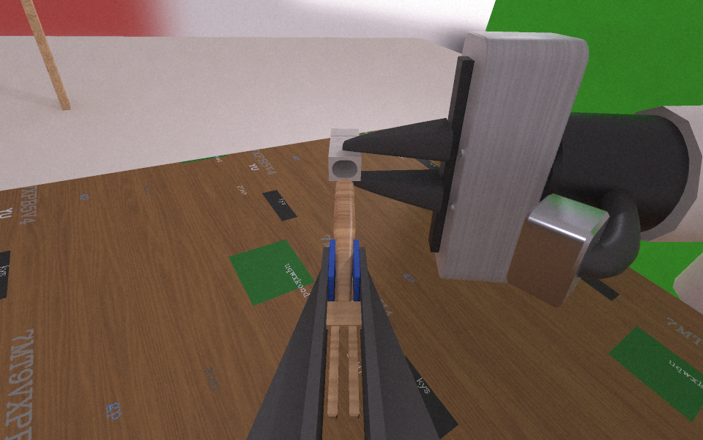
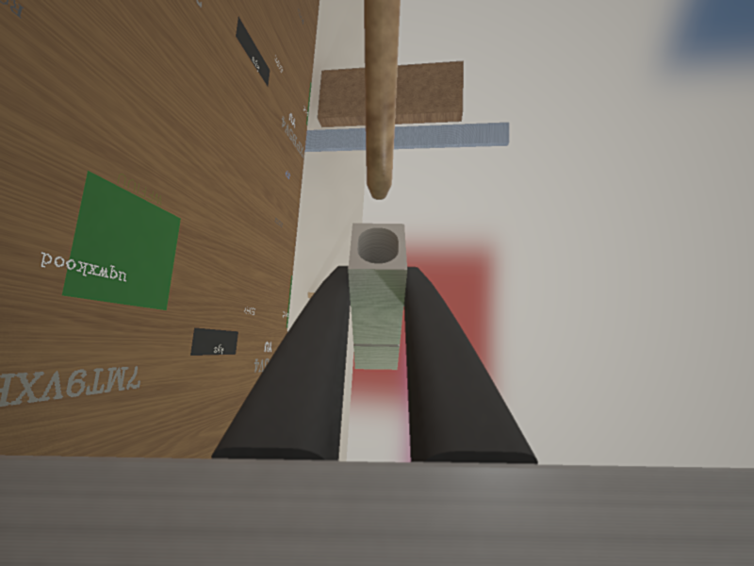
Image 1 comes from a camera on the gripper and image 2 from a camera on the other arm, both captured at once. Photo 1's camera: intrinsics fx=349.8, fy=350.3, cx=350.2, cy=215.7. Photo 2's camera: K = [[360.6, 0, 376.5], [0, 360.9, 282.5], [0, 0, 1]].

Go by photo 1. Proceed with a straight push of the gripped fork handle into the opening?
Yes. It's lined up and straight, so slide it straight in.
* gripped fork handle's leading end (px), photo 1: [344, 181]
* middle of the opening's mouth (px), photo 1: [344, 169]
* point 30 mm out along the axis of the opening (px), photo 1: [344, 192]
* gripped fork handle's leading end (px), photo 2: [378, 193]
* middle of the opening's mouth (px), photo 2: [378, 244]
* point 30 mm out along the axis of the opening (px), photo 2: [379, 143]
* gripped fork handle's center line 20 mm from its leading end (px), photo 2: [380, 110]
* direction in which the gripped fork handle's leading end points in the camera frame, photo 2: [-0.01, 0.68, 0.73]
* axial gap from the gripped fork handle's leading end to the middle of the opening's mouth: 17 mm
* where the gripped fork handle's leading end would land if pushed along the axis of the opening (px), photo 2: [378, 244]
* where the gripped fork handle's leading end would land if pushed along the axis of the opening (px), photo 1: [344, 169]
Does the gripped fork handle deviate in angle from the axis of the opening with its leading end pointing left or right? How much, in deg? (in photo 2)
0°
